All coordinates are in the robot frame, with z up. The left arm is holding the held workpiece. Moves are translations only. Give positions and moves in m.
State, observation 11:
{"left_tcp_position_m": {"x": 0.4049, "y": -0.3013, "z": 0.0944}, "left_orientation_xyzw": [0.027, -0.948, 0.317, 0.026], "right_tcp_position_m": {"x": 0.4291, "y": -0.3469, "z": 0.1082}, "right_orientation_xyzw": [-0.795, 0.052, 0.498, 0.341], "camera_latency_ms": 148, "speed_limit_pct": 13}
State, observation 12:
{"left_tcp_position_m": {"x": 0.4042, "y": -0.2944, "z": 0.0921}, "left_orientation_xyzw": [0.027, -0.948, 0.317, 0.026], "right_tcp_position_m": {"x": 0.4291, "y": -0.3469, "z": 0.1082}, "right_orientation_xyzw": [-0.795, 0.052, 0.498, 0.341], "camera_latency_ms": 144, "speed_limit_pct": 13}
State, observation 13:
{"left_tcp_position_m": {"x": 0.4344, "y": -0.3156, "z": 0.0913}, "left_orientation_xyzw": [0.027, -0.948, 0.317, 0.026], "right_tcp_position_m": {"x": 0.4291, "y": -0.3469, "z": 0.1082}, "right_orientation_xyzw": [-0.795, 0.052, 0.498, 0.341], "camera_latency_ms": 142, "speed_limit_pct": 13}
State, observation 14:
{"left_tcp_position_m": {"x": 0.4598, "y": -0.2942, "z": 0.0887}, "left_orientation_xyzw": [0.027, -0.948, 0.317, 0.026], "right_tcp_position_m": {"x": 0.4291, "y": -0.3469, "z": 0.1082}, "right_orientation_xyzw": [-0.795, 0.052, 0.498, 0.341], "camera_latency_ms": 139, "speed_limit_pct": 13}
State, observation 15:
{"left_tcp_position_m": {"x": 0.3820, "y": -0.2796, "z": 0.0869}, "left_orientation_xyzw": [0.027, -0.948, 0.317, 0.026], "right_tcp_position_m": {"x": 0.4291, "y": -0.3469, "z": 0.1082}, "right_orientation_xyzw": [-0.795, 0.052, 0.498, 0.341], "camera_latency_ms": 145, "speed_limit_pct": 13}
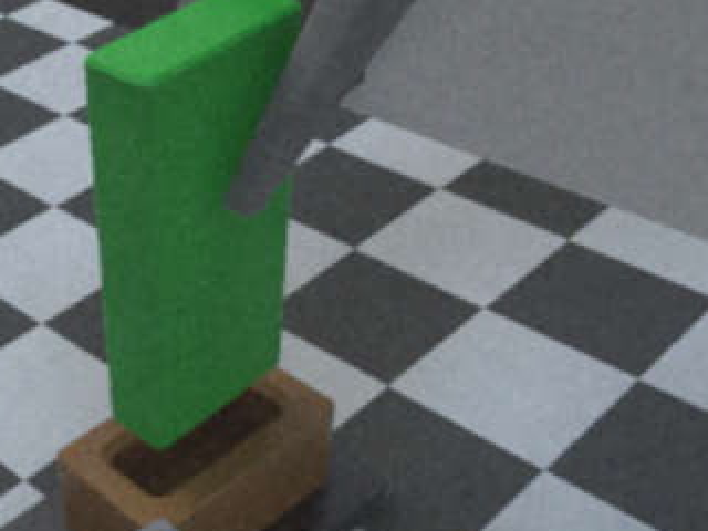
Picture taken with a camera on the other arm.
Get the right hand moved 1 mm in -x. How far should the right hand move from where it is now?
{"x": -0.0010, "y": 0.0000, "z": 0.0000}
